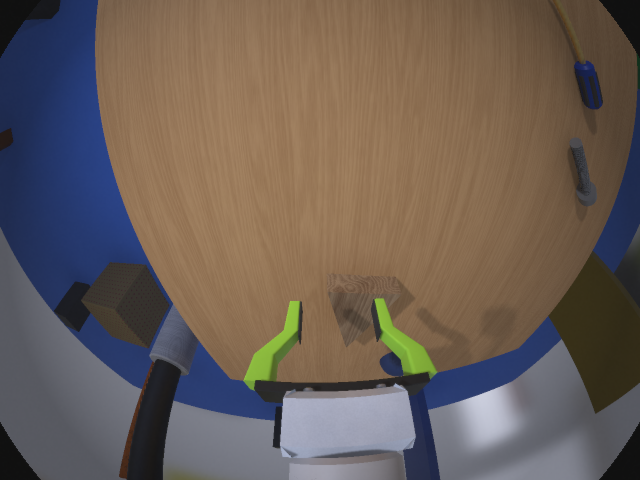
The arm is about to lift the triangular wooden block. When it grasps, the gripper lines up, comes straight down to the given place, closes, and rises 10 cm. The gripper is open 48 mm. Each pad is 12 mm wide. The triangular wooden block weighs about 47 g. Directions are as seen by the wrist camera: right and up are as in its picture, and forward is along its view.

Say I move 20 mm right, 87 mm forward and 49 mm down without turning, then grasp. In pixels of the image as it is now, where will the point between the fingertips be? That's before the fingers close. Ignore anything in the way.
(349, 325)

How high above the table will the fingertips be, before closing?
13 mm

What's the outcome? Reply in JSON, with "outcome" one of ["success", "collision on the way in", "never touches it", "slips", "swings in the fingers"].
{"outcome": "success"}

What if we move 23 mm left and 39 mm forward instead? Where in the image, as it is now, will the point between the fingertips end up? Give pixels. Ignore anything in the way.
(307, 292)

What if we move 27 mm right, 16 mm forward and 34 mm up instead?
(372, 255)

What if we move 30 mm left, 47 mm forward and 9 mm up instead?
(299, 280)

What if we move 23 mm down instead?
(336, 335)
